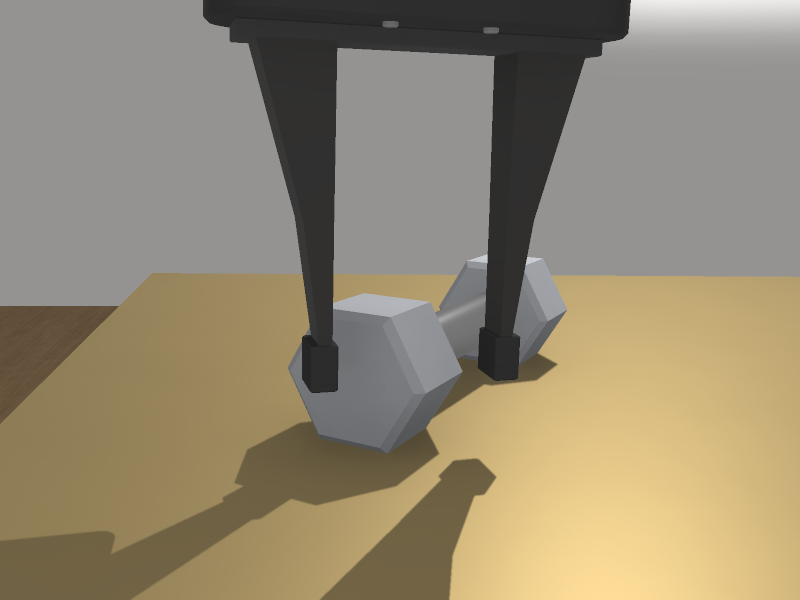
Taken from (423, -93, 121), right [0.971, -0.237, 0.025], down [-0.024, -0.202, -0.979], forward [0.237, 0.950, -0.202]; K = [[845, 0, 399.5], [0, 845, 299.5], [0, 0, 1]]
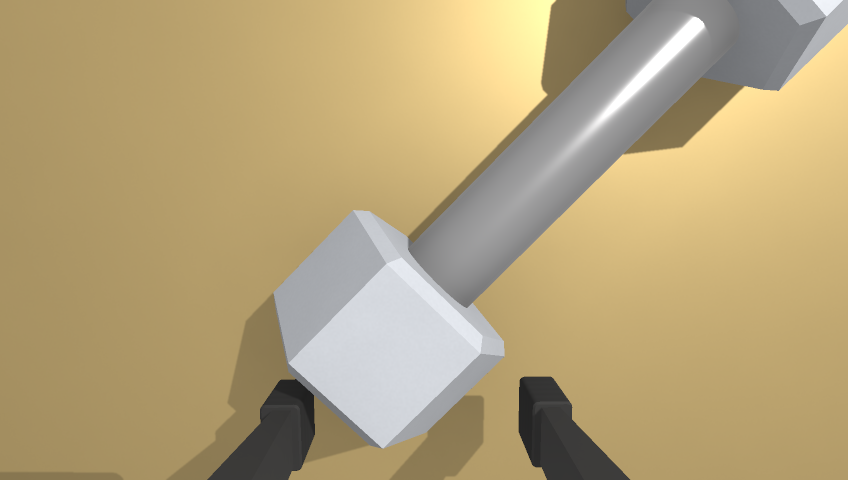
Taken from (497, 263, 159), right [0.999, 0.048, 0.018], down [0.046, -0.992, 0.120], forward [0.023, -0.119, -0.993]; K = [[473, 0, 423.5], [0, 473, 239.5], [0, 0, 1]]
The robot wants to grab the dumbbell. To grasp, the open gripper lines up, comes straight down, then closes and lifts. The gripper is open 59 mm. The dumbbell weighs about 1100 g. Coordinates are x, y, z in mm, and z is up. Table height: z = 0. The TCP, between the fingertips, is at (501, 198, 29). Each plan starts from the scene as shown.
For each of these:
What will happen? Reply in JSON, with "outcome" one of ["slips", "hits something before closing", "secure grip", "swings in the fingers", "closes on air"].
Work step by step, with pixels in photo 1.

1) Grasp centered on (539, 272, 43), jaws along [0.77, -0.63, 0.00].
Open fingertips: (395, 293) and (514, 307)
Their height above the table: 43 mm
Way in: clear.
Between the pads: nothing. They close 4 mm short of it.
Answer: {"outcome": "closes on air"}

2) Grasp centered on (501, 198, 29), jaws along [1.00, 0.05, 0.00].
Open fingertips: (333, 384) and (485, 374)
Their height above the table: 29 mm
Way in: clear.
The fingers overlap it by 24 mm from their tips.
They meet a corner or a slope.
That's too steep for friction to hold.
Answer: {"outcome": "slips"}
